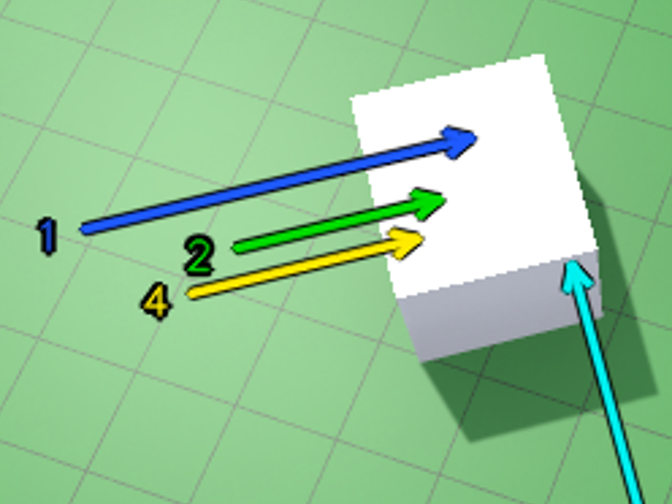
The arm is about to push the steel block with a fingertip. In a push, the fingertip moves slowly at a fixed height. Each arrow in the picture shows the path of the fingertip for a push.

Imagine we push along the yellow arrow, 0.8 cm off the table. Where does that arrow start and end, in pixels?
From (191, 293) to (416, 239)

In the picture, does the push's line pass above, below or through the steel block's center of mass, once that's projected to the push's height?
Through it

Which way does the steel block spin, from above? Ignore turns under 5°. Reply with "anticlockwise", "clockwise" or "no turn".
no turn
